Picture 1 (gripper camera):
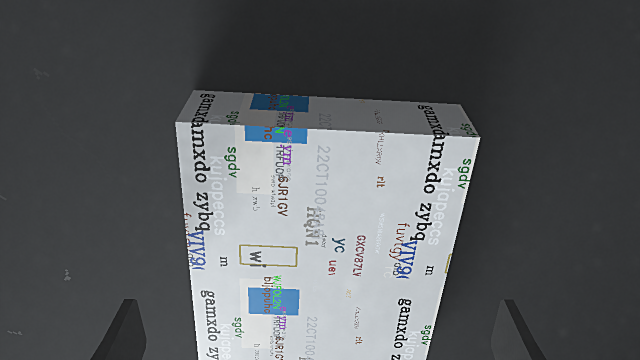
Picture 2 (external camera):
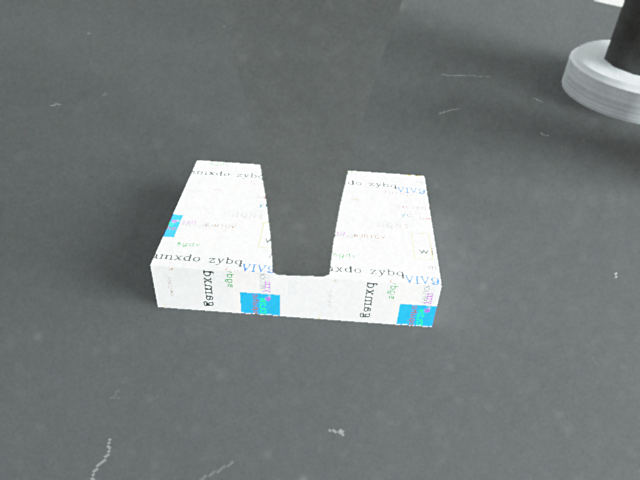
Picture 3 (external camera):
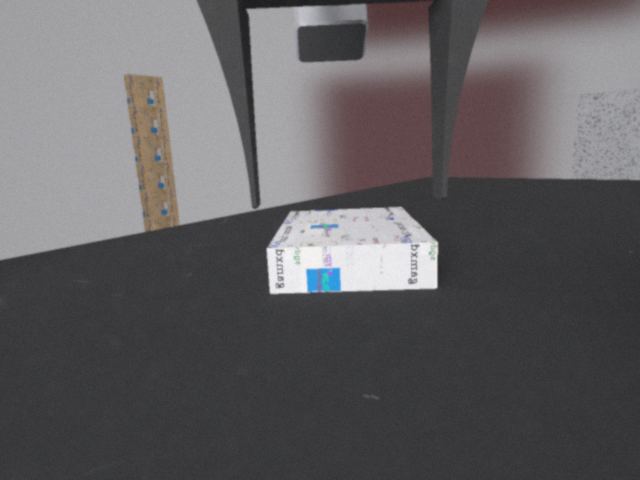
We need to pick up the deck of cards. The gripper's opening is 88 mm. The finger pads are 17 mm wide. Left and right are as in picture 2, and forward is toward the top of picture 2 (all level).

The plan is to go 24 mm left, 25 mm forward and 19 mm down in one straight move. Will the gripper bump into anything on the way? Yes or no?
Yes
